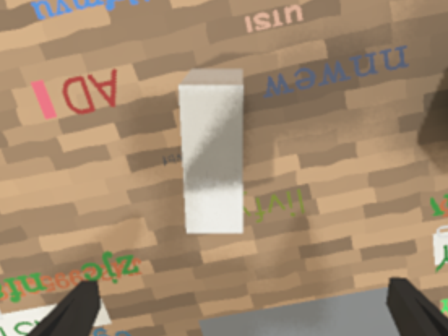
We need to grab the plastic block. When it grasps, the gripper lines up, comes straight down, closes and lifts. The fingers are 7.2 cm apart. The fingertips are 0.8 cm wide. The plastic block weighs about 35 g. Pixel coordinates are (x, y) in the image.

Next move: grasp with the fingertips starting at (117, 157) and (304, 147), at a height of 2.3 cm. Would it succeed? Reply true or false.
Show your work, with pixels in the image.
Way in: clear.
The fingers overlap it by 0.8 cm from their tips.
Width at the pads: 2.1 cm
Once gripped, the pads press on it head-on.
Weight: about 35 g
Center of mass: (215, 146), 0.1 cm horizontally from the middle of where it's gripped
The pads can hold that.
Answer: true
